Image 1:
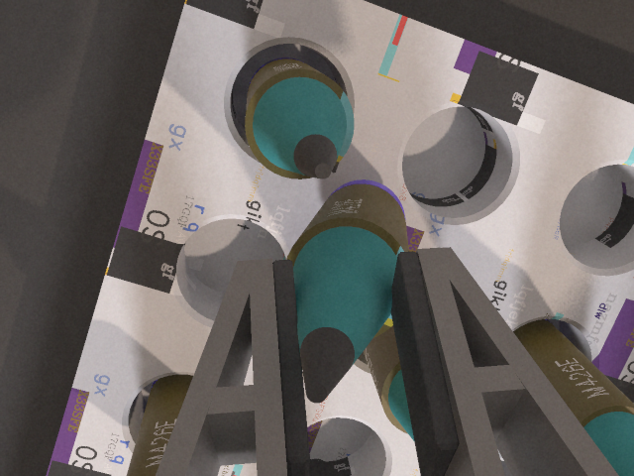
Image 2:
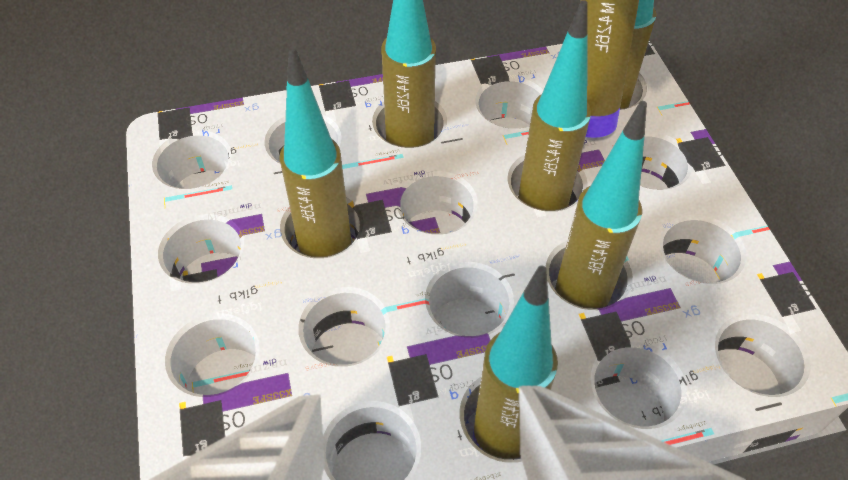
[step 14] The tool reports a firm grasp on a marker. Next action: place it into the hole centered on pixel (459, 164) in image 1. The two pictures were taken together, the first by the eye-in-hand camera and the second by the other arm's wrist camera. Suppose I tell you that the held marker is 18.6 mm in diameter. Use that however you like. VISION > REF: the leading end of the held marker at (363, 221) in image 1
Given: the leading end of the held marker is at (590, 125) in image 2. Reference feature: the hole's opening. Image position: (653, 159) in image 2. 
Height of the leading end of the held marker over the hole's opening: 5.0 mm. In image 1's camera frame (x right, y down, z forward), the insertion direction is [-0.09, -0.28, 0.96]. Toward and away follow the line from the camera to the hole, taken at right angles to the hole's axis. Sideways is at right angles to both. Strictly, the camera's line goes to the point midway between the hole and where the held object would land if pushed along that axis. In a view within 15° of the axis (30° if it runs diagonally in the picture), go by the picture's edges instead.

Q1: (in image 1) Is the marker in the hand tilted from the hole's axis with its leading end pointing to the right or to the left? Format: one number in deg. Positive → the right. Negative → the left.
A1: 11
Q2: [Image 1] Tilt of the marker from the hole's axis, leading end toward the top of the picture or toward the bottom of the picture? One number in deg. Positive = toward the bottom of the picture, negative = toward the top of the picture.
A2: 6
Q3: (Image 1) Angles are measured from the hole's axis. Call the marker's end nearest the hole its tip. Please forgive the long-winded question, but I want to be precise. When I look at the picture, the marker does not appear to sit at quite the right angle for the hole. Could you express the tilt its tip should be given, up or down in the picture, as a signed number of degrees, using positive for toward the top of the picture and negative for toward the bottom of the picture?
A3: +6°
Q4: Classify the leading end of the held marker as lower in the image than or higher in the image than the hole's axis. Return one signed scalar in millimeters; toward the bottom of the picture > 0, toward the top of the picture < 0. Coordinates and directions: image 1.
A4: 11.3
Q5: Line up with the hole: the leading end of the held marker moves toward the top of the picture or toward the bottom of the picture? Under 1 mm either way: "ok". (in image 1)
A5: up
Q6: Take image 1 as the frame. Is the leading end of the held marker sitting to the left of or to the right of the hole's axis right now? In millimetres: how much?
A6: 22.4 mm left
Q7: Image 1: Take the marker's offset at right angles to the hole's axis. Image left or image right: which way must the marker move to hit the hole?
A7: Image right
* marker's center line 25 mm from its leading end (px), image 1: (357, 241)
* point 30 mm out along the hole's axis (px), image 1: (504, 193)
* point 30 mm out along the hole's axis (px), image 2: (675, 99)
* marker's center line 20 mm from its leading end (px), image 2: (598, 76)
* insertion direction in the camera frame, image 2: [-0.01, 0.58, 0.81]
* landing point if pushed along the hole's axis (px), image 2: (588, 134)
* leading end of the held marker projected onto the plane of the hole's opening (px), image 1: (359, 215)
